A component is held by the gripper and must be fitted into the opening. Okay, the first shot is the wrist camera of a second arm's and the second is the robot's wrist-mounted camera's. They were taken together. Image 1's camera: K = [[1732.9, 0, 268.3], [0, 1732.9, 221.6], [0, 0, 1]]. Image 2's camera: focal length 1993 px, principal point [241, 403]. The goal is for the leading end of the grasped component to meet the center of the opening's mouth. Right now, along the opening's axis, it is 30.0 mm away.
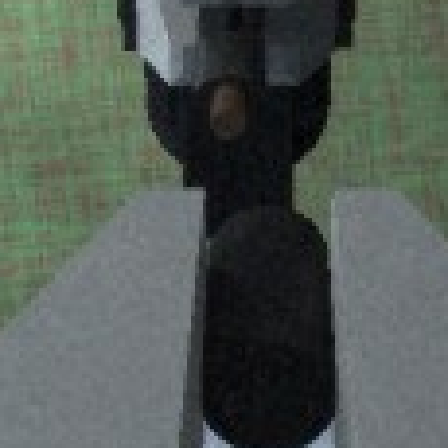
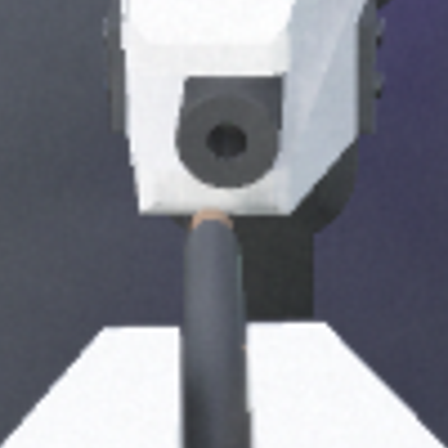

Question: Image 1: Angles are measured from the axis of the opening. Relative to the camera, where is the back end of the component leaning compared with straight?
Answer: Away from the camera
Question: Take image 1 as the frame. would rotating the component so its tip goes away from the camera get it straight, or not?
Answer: yes
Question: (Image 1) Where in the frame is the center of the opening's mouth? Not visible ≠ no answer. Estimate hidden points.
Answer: [268, 257]
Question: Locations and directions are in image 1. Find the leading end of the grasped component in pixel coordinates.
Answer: [229, 124]
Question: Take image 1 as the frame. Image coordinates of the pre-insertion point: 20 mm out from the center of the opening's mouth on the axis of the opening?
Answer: [268, 163]
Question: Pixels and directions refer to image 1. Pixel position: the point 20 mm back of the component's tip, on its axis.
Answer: [230, 64]
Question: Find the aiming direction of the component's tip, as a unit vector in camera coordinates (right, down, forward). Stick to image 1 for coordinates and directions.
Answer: [0.01, 0.42, -0.91]
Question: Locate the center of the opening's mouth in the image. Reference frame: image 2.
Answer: [227, 142]
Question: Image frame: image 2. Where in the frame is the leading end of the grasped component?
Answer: [211, 224]
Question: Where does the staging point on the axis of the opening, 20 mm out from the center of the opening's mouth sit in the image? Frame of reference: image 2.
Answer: [216, 221]
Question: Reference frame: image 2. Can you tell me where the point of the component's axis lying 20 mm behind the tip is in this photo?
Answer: [213, 321]
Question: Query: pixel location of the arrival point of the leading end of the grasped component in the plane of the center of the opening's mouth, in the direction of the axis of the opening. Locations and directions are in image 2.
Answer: [227, 105]
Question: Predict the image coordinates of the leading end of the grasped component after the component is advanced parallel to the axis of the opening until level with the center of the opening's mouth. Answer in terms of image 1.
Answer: [223, 258]
